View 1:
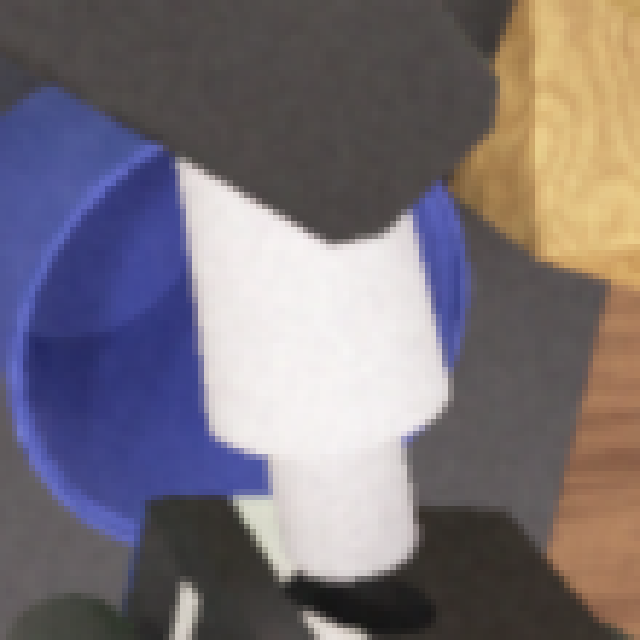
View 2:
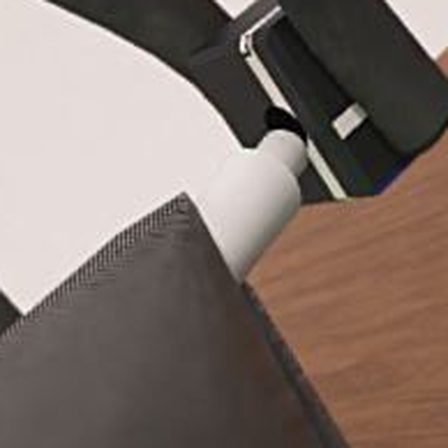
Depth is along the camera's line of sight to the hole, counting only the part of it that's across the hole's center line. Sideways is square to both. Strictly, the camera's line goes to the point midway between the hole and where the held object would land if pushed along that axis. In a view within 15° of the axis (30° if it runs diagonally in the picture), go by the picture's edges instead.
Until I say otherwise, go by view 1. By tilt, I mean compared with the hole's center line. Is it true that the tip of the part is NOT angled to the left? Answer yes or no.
yes
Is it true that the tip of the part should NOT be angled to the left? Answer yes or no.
no
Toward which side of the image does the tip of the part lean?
Right
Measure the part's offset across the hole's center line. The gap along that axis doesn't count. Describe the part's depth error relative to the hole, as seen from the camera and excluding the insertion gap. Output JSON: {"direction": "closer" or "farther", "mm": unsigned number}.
{"direction": "farther", "mm": 2}
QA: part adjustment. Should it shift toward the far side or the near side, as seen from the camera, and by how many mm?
Near side, 2 mm
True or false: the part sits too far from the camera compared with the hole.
True
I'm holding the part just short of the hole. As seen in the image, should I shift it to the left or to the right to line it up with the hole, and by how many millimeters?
To the right, 1 mm
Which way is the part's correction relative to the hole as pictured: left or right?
Right
